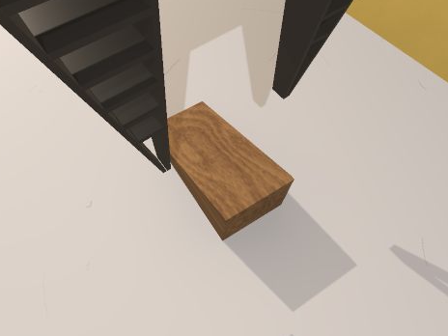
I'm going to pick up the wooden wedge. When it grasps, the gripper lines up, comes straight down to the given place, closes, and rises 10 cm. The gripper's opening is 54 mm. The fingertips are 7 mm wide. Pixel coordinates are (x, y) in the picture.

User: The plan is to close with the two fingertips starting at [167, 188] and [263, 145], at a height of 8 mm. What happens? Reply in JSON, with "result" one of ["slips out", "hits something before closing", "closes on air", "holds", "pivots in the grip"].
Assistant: {"result": "holds"}
